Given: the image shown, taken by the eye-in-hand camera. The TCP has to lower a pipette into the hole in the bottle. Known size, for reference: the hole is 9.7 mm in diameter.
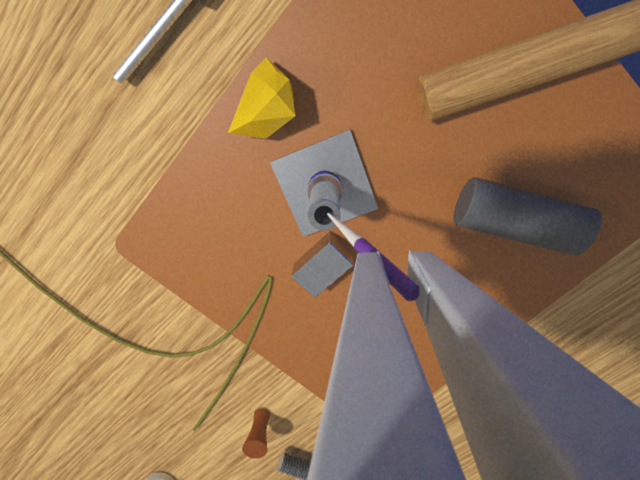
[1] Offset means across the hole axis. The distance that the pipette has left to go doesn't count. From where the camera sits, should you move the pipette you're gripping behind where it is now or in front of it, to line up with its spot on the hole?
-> Behind
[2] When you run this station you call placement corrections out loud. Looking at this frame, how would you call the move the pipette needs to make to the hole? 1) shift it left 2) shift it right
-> 1
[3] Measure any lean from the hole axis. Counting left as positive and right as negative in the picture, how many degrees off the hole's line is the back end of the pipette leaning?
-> -19°
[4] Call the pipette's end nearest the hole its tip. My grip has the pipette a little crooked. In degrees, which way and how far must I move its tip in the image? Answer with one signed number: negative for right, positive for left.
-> -19°
